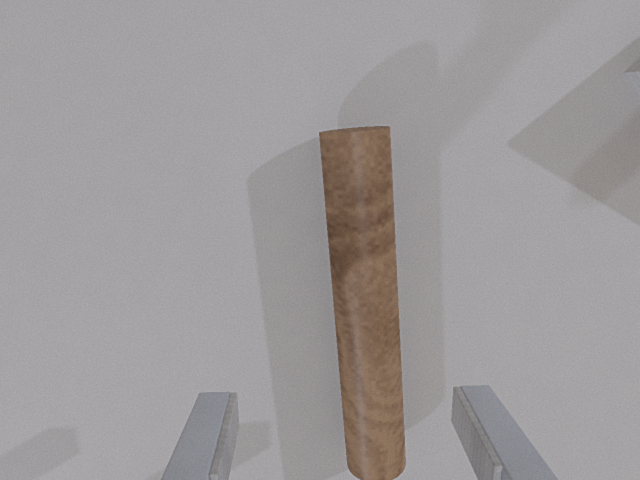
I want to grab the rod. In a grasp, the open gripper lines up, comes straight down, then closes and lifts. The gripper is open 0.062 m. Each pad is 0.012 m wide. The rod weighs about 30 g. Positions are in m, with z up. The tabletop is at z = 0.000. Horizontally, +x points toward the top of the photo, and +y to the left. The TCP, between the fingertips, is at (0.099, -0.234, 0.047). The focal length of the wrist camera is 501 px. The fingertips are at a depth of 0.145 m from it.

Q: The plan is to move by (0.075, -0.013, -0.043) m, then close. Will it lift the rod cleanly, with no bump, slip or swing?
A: Yes
